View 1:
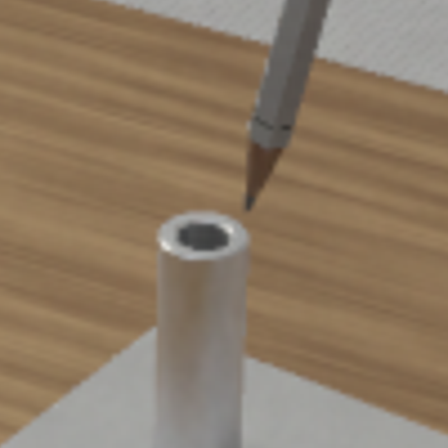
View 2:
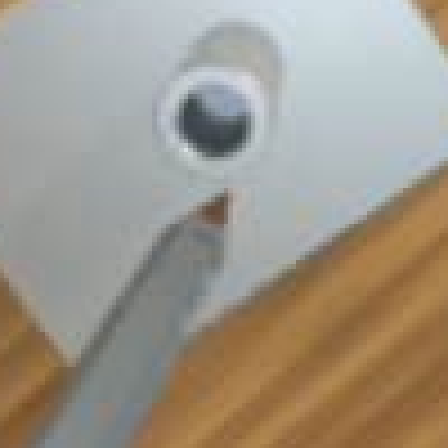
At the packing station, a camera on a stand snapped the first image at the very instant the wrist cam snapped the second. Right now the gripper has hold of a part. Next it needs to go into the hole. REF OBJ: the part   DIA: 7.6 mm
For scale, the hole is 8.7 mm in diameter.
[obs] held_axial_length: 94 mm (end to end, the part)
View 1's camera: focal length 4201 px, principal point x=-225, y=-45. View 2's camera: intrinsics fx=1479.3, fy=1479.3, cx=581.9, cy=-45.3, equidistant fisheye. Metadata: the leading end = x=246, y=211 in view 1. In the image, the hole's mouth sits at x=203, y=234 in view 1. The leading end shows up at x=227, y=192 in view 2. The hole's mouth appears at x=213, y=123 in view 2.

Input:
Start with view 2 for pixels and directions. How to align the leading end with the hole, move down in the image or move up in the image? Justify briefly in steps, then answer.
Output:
Leading end at x=227, y=192, hole at x=213, y=123
Gap along the axis ≈ 1.8 mm
Pushed straight in, it lands at x=228, y=189
Its miss has a component of 66.0 px down in the image
Scale that way ≈ 8.19 px/mm
Offset = 66.0 / 8.19 = 8.1 mm
=> up
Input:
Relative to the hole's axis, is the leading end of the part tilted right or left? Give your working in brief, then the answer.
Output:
Leading end at x=227, y=192
50 mm back along its center line: x=103, y=396
If it were straight, that would be at x=189, y=328
The difference has a component of 93.1 px left
At about 11.27 px/mm, that's 93.1 / 11.27 = 8.3 mm
Its back end leans asin(8.3 / 50) = 10° that way, so its leading end points right
=> right
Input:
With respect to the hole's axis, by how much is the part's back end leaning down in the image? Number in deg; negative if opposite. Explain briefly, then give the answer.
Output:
Leading end at x=227, y=192
50 mm back along its center line: x=103, y=396
If it were straight, that would be at x=189, y=328
The difference has a component of 72.4 px down in the image
At about 10.74 px/mm, that's 72.4 / 10.74 = 6.7 mm
Its back end leans asin(6.7 / 50) = 8° that way, so its leading end points up in the image
=> 8
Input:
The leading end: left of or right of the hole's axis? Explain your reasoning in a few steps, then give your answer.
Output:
Leading end at x=227, y=192, hole at x=213, y=123
Gap along the axis ≈ 1.8 mm
Pushed straight in, it lands at x=228, y=189
Its miss has a component of 12.5 px right
Scale that way ≈ 8.29 px/mm
Offset = 12.5 / 8.29 = 1.5 mm
=> right
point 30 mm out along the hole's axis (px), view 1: x=208, y=70
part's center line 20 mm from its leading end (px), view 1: x=275, y=112
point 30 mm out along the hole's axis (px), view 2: x=189, y=180
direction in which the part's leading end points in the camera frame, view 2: [0.00, -0.21, 0.98]
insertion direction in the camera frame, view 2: [-0.17, -0.08, 0.98]
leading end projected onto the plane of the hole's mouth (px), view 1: x=246, y=221
